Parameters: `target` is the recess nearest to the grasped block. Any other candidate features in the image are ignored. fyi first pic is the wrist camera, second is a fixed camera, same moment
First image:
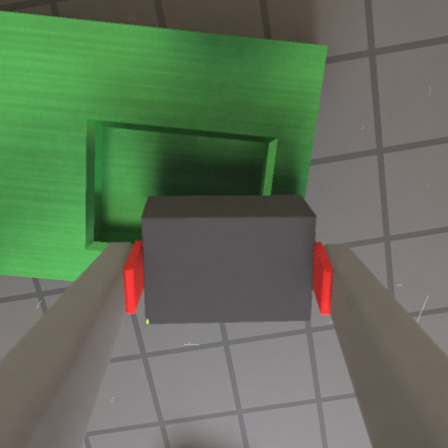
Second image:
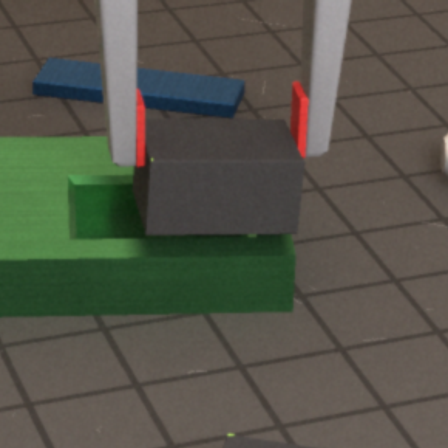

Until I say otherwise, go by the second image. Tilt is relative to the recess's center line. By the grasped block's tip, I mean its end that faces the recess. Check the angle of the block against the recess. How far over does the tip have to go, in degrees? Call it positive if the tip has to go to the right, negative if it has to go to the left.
+3°
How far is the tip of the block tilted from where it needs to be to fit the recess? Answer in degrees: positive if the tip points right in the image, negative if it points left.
-3°
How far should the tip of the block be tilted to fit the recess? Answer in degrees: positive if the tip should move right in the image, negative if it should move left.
+3°
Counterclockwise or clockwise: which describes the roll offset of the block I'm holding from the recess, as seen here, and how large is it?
Counterclockwise, 5°.
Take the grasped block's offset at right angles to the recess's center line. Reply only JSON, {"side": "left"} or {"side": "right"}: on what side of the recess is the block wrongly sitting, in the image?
{"side": "right"}
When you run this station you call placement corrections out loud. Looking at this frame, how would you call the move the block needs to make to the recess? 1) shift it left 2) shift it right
1
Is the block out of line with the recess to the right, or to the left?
right
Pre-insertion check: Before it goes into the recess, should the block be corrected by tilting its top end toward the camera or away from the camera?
Its top end should be tilted 3° toward the camera.
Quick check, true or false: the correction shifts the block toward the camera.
False
